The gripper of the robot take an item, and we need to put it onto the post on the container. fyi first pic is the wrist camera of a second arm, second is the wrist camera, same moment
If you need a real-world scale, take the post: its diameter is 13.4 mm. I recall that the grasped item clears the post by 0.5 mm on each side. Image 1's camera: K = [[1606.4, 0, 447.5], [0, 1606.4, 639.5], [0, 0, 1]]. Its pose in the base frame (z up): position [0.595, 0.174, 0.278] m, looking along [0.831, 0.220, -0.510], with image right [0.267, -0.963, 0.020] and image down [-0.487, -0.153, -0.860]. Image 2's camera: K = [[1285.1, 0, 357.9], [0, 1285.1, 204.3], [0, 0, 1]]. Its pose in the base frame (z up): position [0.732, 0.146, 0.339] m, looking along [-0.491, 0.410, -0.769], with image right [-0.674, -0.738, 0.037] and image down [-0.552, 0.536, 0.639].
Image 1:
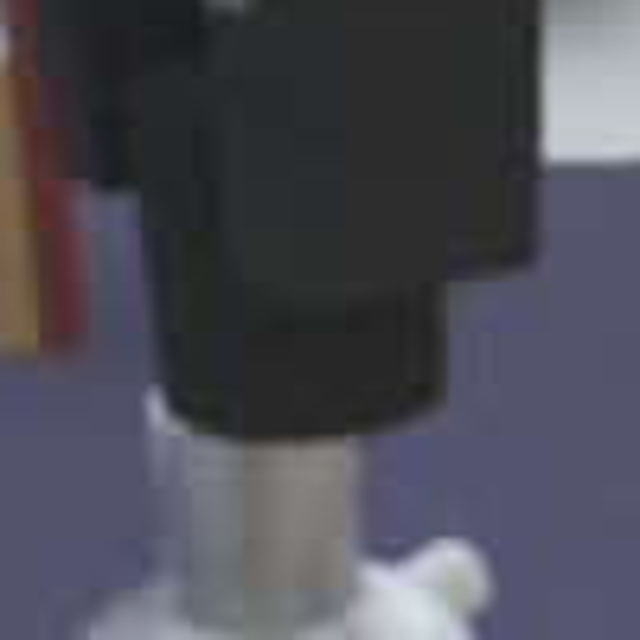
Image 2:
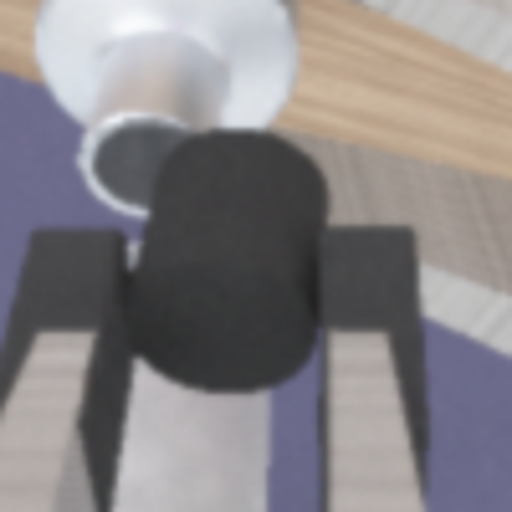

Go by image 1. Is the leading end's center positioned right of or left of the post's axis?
Right

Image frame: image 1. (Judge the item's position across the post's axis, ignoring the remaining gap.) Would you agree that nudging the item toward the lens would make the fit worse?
Yes

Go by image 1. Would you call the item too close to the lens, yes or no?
Yes

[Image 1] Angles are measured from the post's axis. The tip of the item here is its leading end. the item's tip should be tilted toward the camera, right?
no

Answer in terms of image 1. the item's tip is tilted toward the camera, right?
yes
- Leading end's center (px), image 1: [306, 395]
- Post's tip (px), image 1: [250, 394]
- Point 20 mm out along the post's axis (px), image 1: [223, 75]
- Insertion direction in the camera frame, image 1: [0.02, 0.86, 0.51]
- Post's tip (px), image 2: [148, 168]
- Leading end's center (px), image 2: [243, 194]
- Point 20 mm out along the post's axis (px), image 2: [123, 315]
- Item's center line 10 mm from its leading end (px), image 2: [231, 265]
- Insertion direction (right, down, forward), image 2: [-0.01, -0.66, 0.75]
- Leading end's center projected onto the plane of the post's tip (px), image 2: [244, 173]
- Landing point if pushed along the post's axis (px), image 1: [309, 445]
